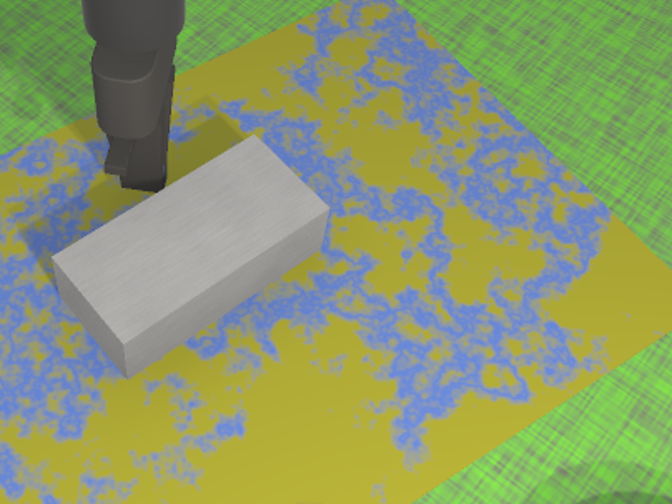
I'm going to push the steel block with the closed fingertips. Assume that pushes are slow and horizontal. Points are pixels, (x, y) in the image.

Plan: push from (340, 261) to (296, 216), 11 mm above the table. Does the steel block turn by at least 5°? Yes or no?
Yes
